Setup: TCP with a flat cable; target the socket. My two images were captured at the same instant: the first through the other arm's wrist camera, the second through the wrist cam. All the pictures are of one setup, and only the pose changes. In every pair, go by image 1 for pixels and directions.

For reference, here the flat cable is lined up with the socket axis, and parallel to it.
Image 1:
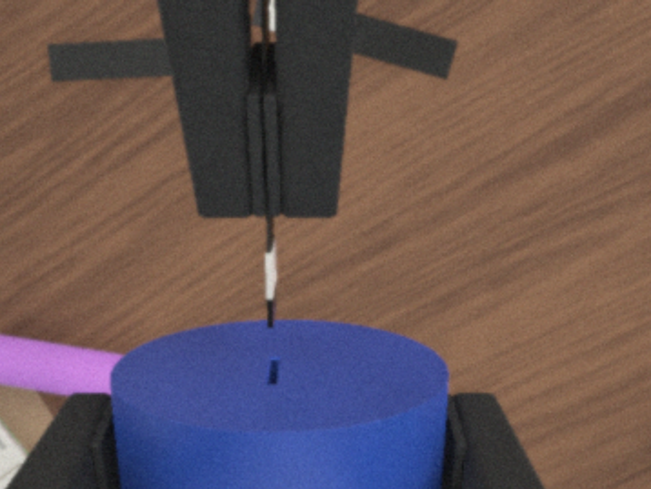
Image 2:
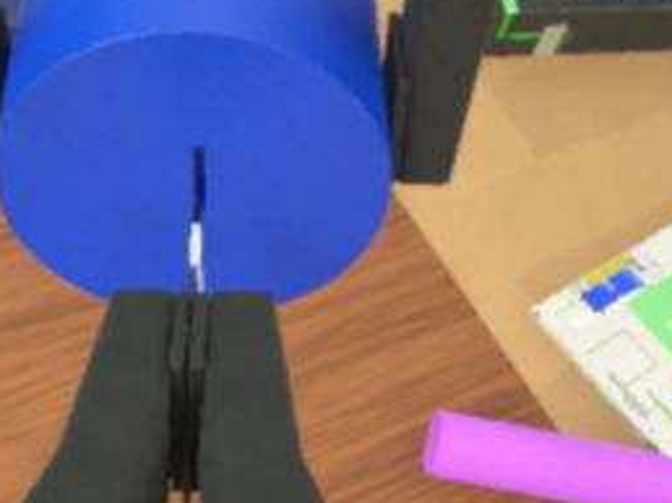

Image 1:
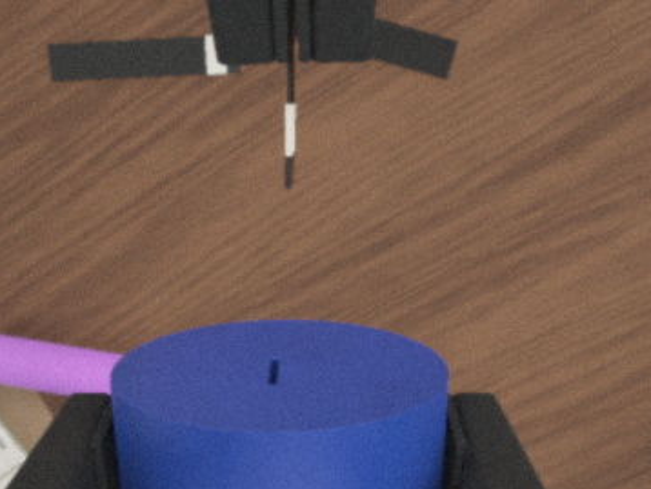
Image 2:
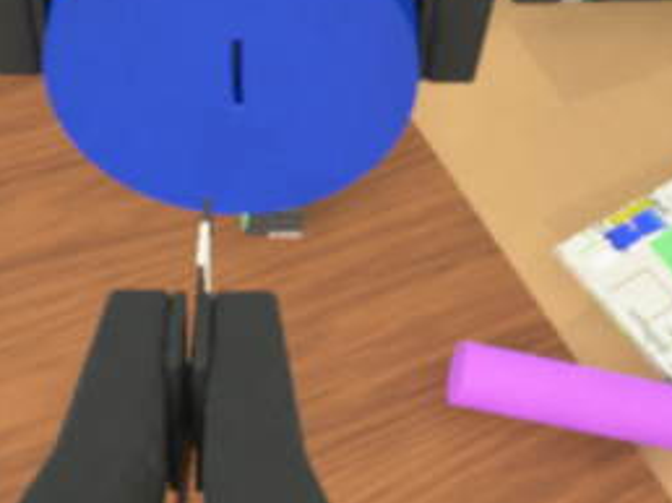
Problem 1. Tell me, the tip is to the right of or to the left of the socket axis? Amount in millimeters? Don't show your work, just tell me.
Right, 2.7 mm

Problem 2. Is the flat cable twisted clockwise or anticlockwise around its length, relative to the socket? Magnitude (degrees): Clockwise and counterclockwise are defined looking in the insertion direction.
Clockwise, 1°

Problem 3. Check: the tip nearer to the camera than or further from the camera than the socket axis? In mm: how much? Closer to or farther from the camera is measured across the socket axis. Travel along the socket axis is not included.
Further, 0.2 mm

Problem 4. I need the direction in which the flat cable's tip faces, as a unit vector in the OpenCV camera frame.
[-0.03, 0.92, 0.38]

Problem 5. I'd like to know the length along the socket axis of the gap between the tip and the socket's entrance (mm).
26.0 mm

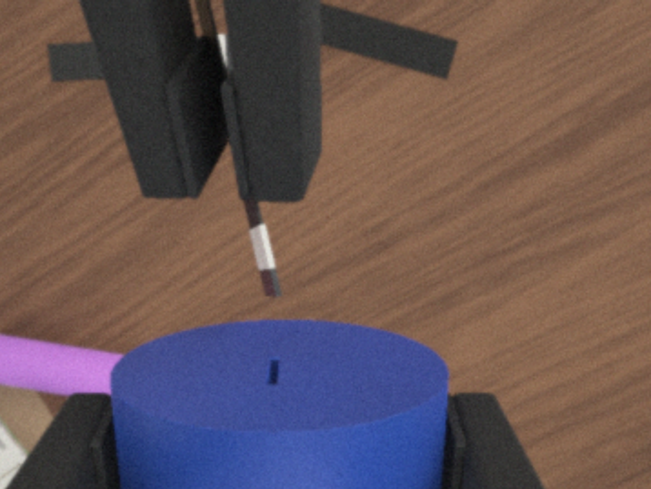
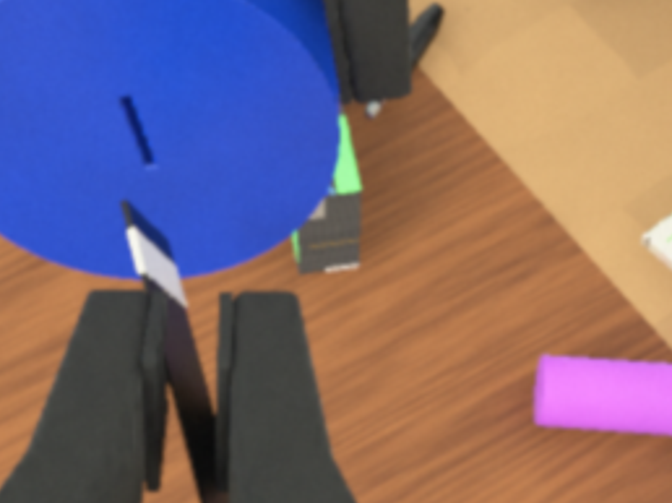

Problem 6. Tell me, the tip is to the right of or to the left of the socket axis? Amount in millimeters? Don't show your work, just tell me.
Right, 0.2 mm

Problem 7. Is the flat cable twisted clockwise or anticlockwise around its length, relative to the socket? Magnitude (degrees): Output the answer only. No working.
Anticlockwise, 14°

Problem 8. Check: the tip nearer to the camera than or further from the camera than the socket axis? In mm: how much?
Further, 4.7 mm

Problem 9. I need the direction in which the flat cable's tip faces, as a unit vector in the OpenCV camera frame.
[0.23, 0.95, 0.22]

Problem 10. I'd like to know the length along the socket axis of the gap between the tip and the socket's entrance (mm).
9.8 mm

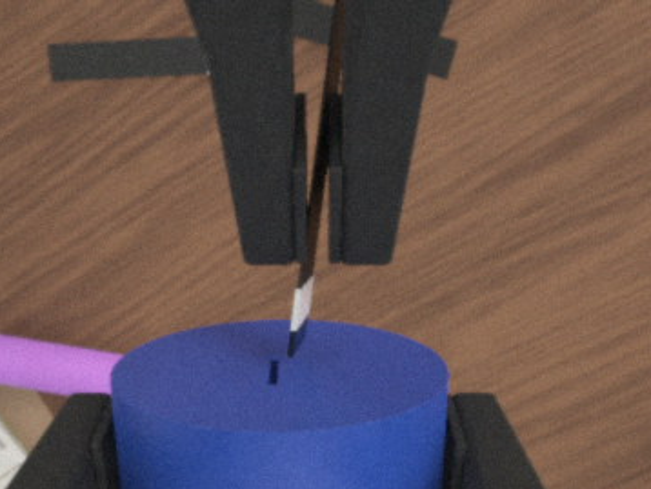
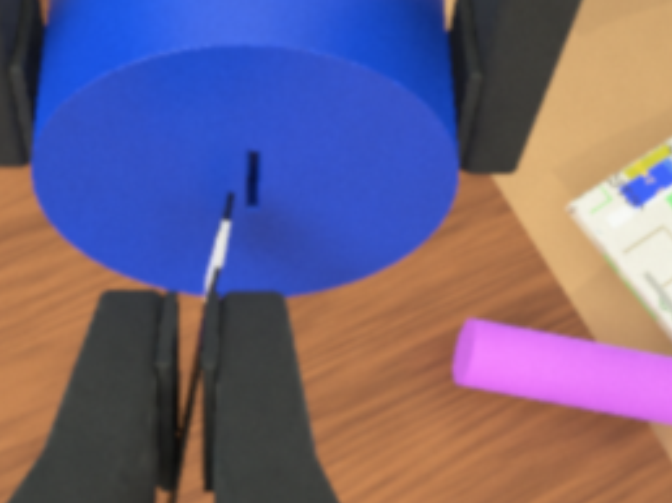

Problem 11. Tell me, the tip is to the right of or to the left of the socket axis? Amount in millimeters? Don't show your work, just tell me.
Right, 3.5 mm

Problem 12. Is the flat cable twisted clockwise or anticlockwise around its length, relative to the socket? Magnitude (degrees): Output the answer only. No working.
Clockwise, 10°

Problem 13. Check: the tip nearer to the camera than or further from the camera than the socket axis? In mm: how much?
Further, 3.8 mm

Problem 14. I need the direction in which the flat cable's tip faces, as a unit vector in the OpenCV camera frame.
[-0.14, 0.91, 0.40]

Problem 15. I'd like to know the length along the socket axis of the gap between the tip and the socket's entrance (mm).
2.3 mm
